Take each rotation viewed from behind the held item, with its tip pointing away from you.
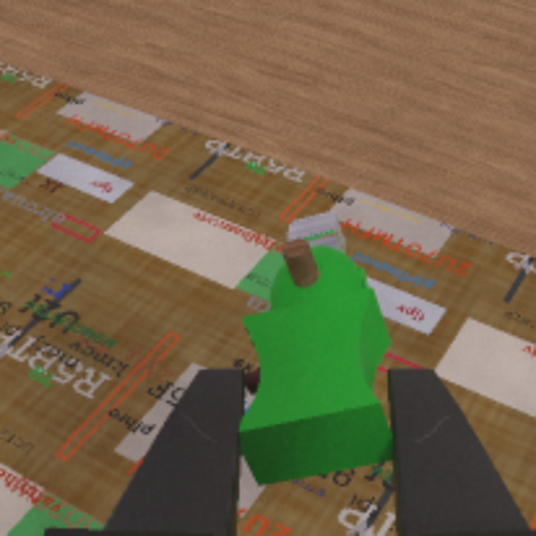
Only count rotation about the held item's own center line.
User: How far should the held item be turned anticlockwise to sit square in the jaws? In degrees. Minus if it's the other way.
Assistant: -17
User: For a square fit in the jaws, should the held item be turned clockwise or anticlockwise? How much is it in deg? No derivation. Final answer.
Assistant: clockwise, 17°
